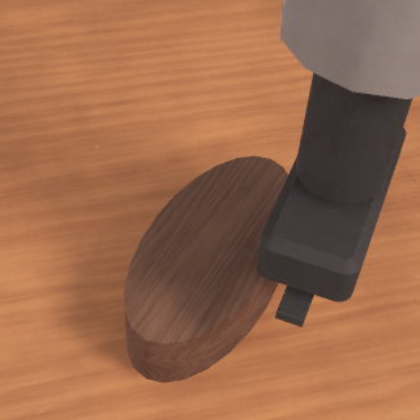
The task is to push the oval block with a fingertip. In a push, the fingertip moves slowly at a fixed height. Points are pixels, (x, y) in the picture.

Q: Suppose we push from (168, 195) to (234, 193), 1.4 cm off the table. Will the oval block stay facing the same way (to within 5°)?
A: No.
